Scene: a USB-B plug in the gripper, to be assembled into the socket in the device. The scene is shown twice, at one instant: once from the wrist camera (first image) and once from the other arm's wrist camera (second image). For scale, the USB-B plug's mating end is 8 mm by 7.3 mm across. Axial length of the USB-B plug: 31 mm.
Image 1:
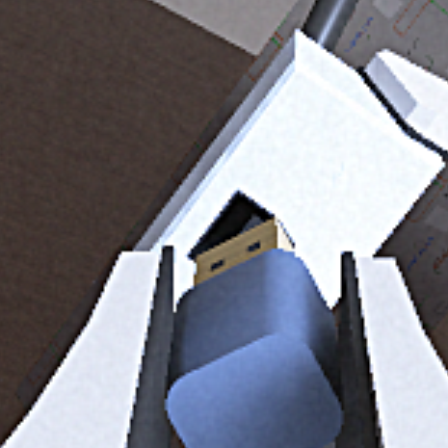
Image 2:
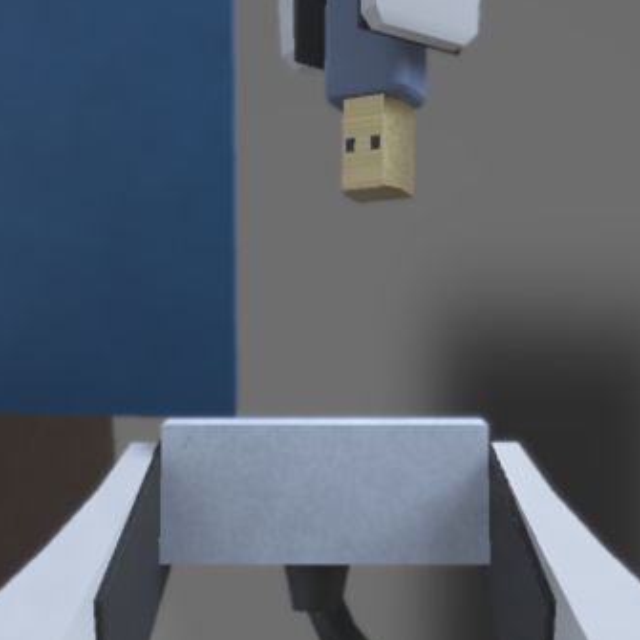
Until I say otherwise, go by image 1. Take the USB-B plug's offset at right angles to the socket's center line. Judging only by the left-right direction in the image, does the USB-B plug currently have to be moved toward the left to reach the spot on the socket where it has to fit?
Yes
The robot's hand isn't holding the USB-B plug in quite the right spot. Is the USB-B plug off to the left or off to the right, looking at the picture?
It's off to the right.
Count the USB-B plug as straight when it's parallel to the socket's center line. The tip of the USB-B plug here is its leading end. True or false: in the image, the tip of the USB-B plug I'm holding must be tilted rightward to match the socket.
True
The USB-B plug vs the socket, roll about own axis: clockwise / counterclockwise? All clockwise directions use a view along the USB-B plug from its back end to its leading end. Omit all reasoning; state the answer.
clockwise
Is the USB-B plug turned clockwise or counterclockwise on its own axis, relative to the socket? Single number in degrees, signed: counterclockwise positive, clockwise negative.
-27
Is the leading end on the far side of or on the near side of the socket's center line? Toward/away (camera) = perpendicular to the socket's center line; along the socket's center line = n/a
near side
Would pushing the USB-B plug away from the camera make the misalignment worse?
No
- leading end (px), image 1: (255, 270)
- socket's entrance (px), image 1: (244, 245)
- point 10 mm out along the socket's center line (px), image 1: (240, 276)
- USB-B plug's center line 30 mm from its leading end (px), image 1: (254, 405)
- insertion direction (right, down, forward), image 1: [0.04, -0.27, 0.96]
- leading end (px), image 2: (374, 194)
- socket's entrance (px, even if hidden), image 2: (316, 426)
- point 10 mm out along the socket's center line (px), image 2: (316, 346)
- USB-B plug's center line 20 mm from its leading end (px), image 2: (376, 43)
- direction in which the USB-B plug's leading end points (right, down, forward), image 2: [-0.02, 1.00, -0.08]
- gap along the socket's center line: 30.0 mm
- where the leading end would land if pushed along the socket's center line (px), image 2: (375, 428)
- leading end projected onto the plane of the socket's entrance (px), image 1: (265, 178)
